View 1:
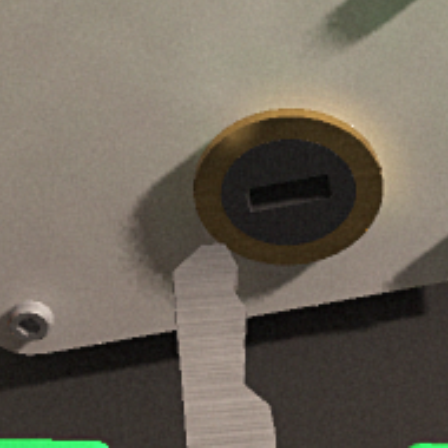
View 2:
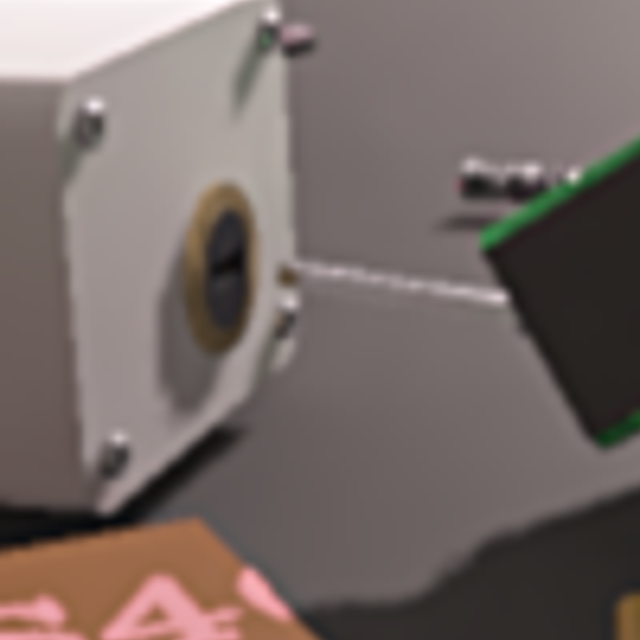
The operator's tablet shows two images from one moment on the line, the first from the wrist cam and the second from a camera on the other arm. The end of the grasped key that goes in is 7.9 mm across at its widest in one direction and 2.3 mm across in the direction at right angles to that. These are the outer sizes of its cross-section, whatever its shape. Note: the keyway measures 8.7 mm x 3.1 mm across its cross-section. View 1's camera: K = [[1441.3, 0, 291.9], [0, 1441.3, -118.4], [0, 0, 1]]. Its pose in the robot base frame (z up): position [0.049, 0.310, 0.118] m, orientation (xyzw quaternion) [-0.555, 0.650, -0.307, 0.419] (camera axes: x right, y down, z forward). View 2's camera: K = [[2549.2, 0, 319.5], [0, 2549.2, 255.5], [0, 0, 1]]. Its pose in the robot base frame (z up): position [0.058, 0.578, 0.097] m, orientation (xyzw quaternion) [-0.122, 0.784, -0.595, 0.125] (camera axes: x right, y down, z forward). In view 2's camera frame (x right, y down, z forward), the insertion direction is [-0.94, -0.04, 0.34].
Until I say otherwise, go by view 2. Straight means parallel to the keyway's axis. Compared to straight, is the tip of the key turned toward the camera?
Yes
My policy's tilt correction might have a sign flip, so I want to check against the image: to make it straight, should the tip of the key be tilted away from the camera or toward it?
The tip should be tilted away from the camera.
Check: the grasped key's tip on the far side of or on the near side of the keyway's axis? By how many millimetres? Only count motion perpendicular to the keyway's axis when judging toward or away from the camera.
near side, 8 mm
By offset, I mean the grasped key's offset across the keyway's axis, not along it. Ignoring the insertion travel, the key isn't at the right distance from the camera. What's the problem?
It's too close to the camera.
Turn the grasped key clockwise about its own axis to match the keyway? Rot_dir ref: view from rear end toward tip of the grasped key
no
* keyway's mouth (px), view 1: (288, 193)
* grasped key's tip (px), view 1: (212, 252)
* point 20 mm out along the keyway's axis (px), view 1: (295, 338)
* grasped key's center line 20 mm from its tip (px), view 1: (232, 433)
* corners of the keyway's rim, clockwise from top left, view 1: (244, 189), (327, 173), (333, 196), (250, 212)
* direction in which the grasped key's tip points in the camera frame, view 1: [-0.13, -0.56, 0.82]
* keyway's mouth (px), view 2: (227, 269)
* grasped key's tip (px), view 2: (279, 272)
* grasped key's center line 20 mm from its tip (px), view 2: (461, 302)
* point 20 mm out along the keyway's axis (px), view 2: (398, 277)
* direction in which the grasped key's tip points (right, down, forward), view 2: [-0.96, -0.15, 0.24]
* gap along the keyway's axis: 9 mm
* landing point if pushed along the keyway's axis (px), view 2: (200, 269)
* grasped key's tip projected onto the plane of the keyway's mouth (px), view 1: (213, 190)
